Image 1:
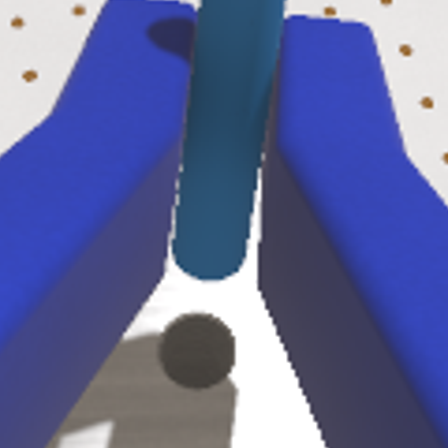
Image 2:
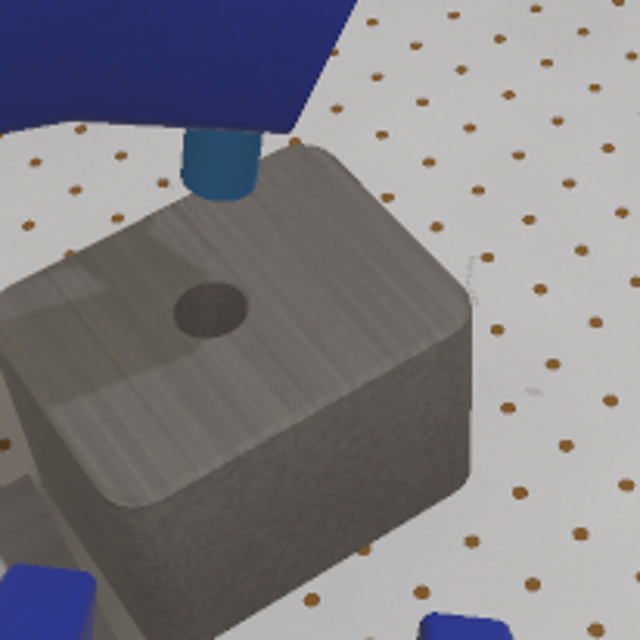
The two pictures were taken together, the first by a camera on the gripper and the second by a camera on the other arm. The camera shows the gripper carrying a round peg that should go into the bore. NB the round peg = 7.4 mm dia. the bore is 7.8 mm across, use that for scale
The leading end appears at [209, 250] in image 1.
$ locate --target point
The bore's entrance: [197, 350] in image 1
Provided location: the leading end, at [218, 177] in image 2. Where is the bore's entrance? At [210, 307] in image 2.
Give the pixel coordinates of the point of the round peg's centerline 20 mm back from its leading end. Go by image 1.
[227, 111]

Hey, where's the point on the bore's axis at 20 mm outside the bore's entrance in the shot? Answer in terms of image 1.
[209, 270]

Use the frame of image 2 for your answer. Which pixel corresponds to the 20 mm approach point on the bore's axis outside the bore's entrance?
[183, 168]

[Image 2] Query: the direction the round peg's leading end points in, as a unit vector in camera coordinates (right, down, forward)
[-0.13, 0.69, 0.71]

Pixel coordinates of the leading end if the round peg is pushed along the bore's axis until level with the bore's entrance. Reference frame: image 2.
[238, 294]

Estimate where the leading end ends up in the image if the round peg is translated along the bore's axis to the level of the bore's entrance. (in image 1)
[199, 319]

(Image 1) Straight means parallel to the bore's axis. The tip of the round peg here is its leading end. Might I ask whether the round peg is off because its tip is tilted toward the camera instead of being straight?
Yes

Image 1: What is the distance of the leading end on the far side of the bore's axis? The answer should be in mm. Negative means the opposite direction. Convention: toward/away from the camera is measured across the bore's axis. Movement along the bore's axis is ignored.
3

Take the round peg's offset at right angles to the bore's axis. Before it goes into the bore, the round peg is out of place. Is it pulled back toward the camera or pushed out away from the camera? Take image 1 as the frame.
Pushed out

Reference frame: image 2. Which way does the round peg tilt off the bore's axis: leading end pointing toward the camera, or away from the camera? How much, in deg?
4° toward
